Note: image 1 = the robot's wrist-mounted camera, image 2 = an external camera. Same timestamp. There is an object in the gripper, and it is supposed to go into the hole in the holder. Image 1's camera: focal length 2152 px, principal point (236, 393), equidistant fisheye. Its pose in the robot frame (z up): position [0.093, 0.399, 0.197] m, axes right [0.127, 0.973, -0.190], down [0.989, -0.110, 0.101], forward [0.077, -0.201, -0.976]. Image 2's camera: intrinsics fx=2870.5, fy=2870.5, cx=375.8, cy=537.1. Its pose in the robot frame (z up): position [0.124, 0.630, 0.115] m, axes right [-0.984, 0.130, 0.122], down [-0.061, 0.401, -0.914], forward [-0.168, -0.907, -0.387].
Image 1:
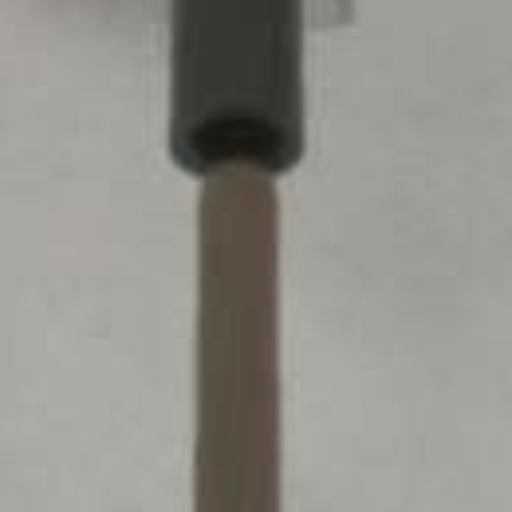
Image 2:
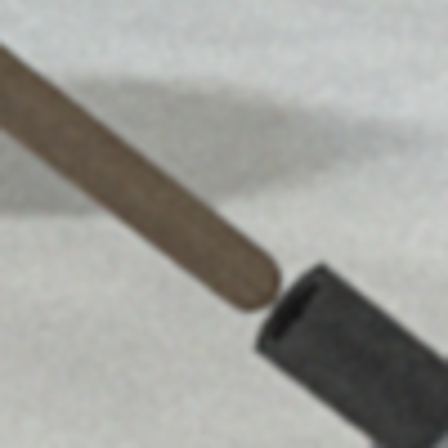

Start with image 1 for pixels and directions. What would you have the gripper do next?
It's lined up and straight, so slide it straight in.
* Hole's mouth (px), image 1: (236, 146)
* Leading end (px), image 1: (238, 167)
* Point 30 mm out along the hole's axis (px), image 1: (236, 479)
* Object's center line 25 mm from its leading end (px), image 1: (237, 443)
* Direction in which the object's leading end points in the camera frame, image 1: [0.00, -0.88, 0.48]
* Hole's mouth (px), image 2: (291, 308)
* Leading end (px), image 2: (275, 299)
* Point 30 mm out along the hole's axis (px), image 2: (47, 119)
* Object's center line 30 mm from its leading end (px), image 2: (30, 109)
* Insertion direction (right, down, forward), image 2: [0.75, 0.56, 0.36]
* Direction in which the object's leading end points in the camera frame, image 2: [0.75, 0.56, 0.35]
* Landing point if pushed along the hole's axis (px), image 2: (289, 310)
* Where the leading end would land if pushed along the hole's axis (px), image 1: (238, 148)
